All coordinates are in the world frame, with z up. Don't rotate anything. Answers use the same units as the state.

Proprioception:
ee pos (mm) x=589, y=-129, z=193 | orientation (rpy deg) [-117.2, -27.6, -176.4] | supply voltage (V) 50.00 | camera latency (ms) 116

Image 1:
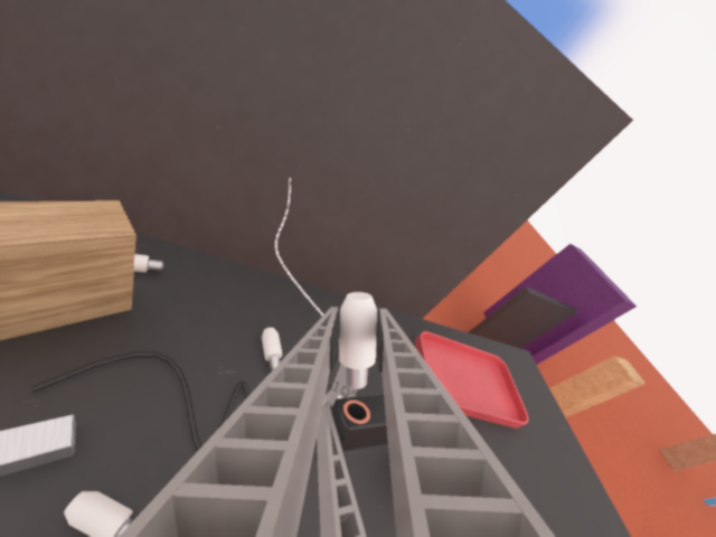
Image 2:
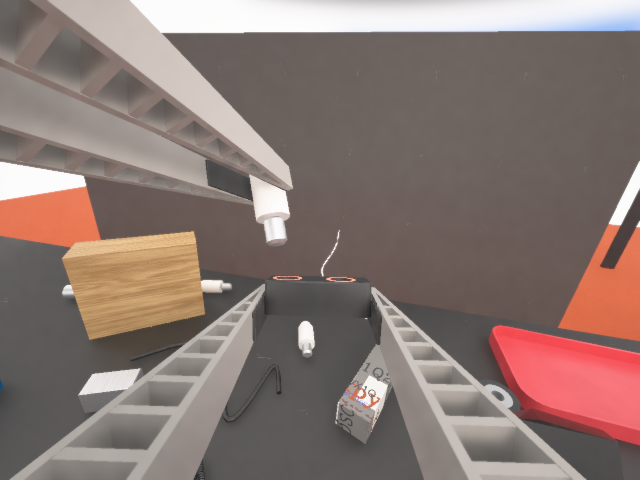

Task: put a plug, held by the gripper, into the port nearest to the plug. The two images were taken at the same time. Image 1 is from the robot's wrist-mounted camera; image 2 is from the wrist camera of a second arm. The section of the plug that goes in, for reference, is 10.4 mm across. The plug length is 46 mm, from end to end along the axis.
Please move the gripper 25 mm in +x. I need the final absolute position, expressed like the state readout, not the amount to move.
x=614, y=-129, z=193

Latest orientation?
[-117.2, -27.6, -176.4]
